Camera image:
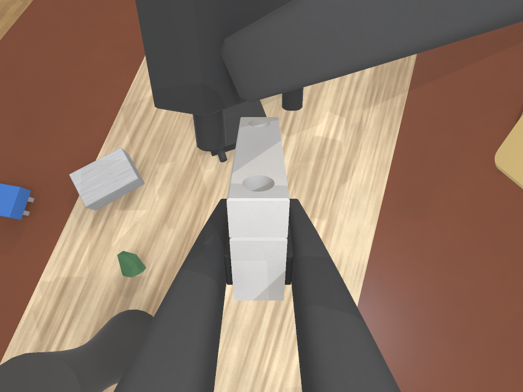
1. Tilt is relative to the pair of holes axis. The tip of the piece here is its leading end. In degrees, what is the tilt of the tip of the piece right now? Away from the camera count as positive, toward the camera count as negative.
-4°
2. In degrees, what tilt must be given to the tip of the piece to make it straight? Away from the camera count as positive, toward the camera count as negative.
+4°
